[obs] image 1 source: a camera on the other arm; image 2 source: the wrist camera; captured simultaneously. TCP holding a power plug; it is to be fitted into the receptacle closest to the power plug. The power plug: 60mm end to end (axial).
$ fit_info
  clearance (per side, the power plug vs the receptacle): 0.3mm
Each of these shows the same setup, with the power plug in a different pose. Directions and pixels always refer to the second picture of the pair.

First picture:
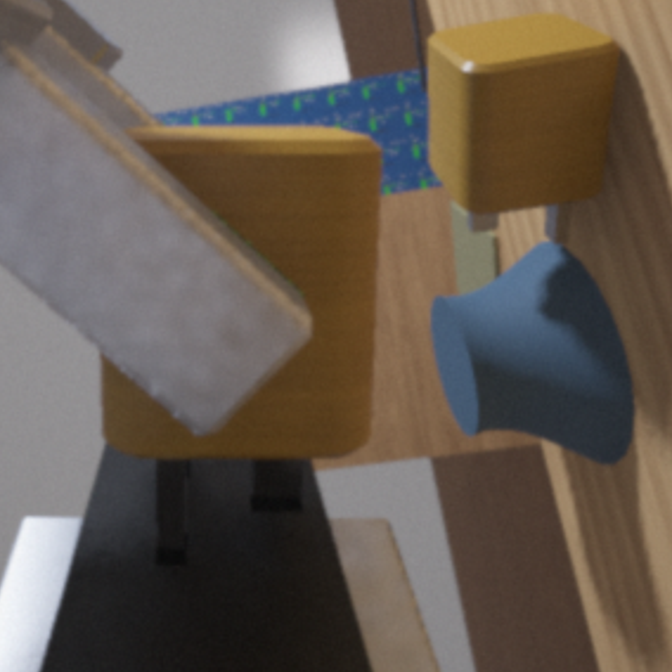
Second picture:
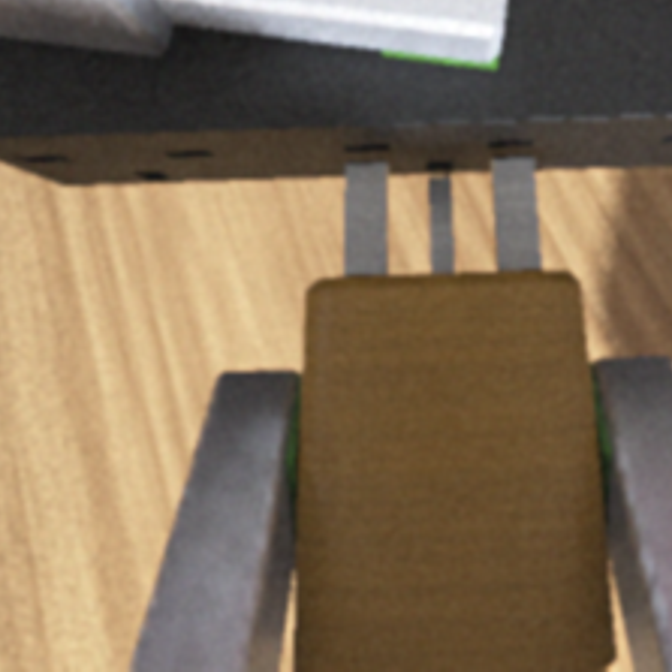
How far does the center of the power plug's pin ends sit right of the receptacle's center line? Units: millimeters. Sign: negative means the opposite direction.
0.0

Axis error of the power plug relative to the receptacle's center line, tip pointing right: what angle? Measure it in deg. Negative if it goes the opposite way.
0
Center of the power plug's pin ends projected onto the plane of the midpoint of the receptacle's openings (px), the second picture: (439, 157)

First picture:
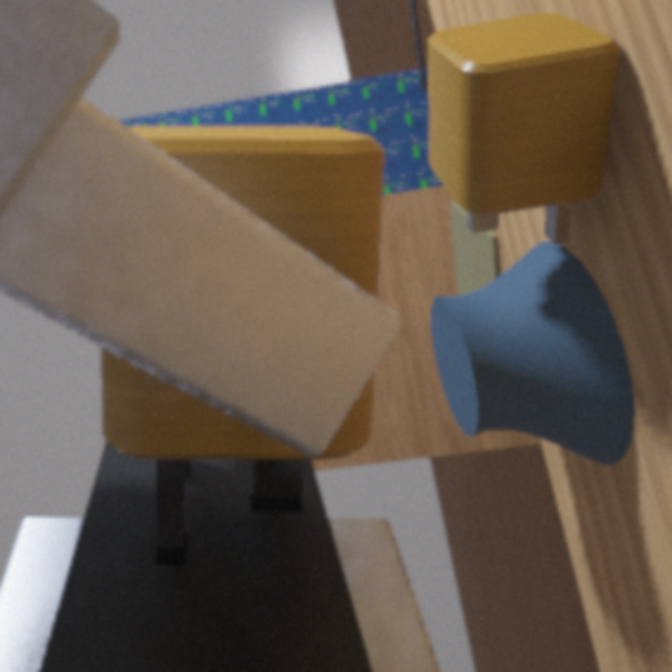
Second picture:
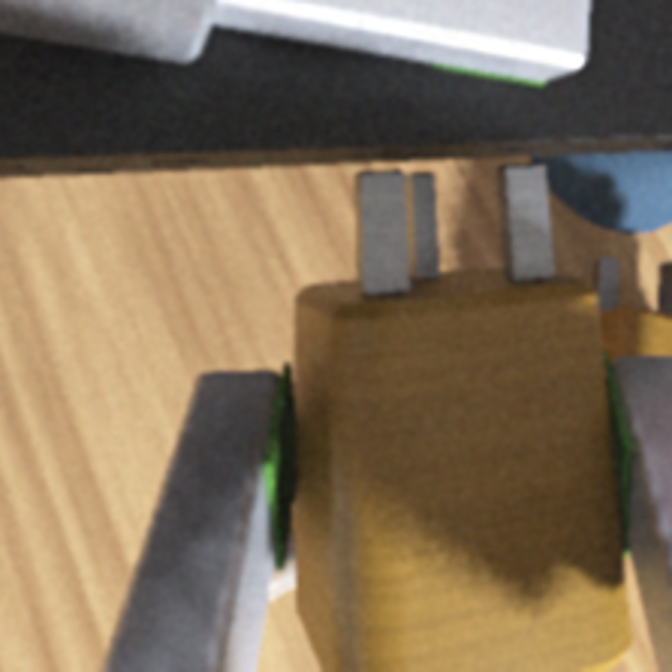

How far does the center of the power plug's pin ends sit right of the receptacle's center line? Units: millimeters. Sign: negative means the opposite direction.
0.0

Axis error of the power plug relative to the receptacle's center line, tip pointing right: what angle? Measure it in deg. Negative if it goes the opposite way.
0
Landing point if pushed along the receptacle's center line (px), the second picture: (429, 156)

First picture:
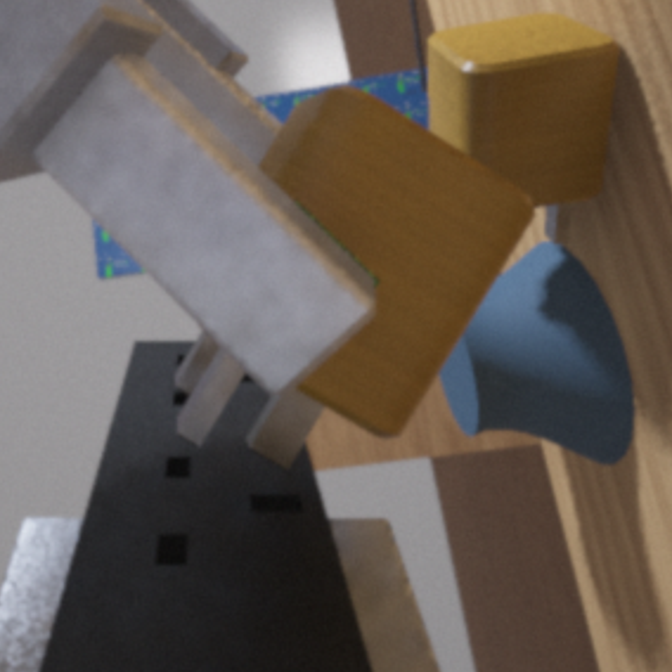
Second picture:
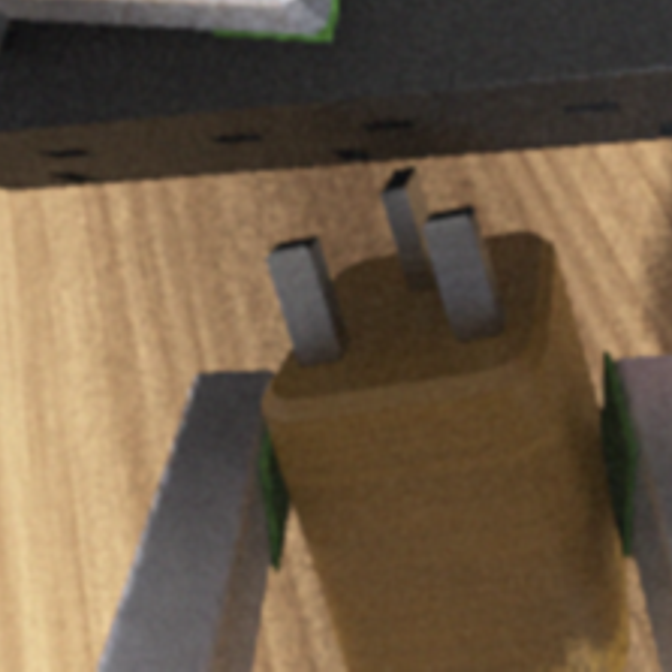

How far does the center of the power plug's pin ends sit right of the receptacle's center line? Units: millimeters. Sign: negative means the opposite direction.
7.3

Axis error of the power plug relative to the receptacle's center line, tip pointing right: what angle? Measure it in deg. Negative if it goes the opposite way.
-17
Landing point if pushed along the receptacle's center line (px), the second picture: (385, 141)

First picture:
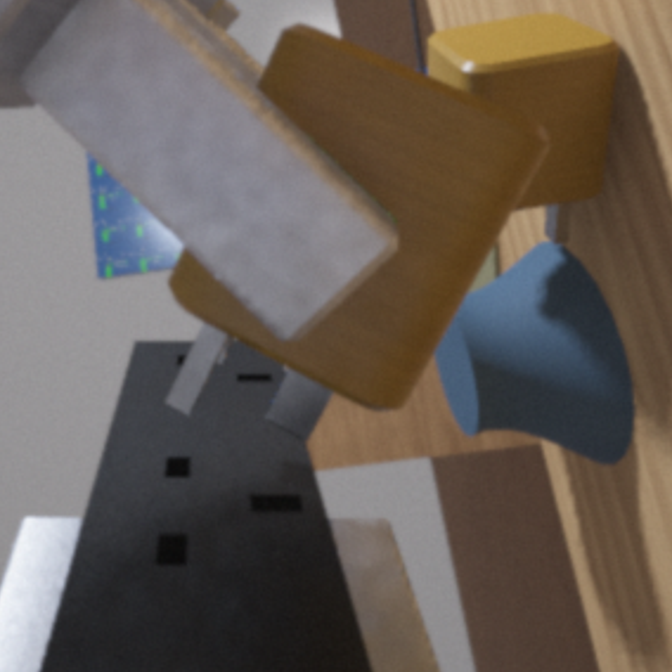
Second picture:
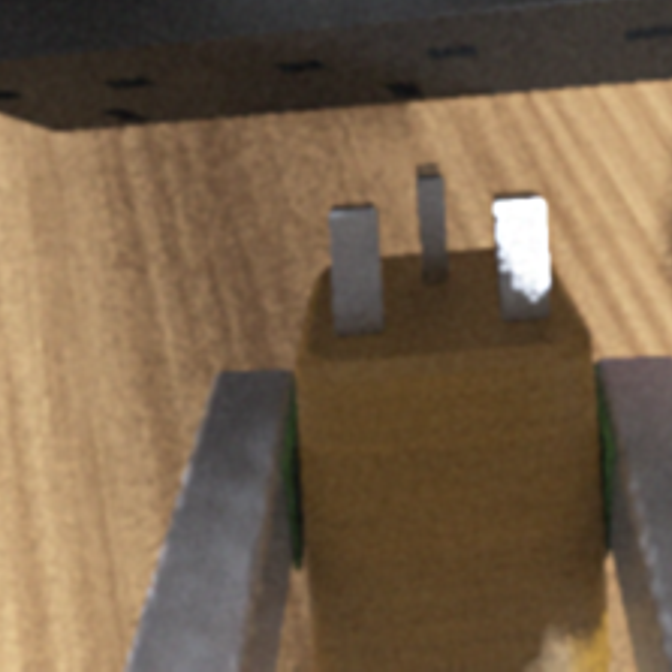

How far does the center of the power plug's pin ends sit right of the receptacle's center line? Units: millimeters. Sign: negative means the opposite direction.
5.4

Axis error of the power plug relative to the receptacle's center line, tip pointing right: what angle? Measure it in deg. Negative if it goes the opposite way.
-2
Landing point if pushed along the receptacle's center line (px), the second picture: (428, 79)
